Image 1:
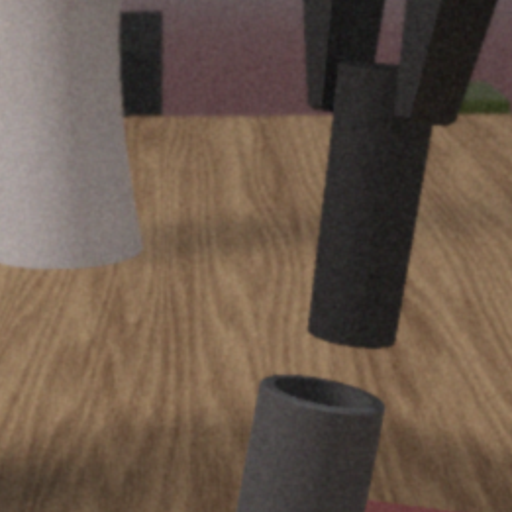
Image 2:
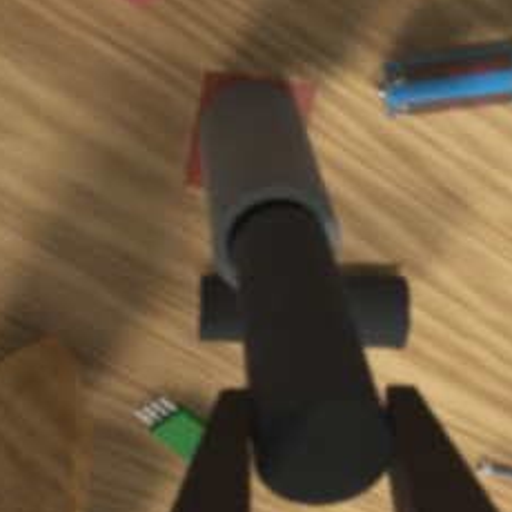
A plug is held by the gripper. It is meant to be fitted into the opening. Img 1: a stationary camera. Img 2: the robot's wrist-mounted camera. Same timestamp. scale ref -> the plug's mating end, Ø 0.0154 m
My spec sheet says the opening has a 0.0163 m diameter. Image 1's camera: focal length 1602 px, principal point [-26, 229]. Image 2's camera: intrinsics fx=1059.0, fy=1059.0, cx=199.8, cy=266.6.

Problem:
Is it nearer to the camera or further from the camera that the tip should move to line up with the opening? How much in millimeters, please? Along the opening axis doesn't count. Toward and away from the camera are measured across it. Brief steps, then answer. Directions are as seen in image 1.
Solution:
Image 1: tip at [351, 336], opening at [322, 392]
Image 2: tip at [281, 249], opening at [275, 243]
Let g be the gap along the axis, d the offset away from image 1's camera, and s the offset to the right in image 1
s ≈ 2.8 mm
In image 1 it looks 10.1 mm out along the axis: 0.97 g + 0.24 d = 10.1
In image 2 it looks 1.1 mm out along the axis: 0.48 g - 0.73 d - 0.5 s = 1.1
Solving: g = 9.7 mm, d = 2.9 mm
Answer: nearer, 2.9 mm
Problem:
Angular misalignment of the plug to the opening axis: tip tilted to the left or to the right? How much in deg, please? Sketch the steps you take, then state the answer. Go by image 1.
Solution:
Tip at [351, 336]
30 mm back along its center line: [376, 159]
If it were straight, that would be at [384, 160]
The difference has a component of 8.0 px to the left
At about 6.29 px/mm, that's 8.0 / 6.29 = 1.3 mm
Its rear end leans asin(1.3 / 30) = 2° that way, so its tip points to the right
Answer: right, 2°
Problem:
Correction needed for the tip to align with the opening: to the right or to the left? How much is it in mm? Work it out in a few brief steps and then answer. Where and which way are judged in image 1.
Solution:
Tip at [351, 336], opening at [322, 392]
Gap along the axis ≈ 9.7 mm
Pushed straight in, it lands at [340, 391]
Its miss has a component of 17.3 px to the right
Scale that way ≈ 6.13 px/mm
Offset = 17.3 / 6.13 = 2.8 mm
Answer: left, 2.8 mm
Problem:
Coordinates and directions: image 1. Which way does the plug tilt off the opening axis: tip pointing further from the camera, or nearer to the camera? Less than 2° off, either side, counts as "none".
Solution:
further
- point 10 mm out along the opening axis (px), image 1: [333, 334]
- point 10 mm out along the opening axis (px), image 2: [282, 274]
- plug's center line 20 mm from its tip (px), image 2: [297, 327]
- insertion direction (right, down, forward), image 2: [-0.04, -0.48, 0.87]
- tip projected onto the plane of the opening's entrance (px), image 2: [275, 220]
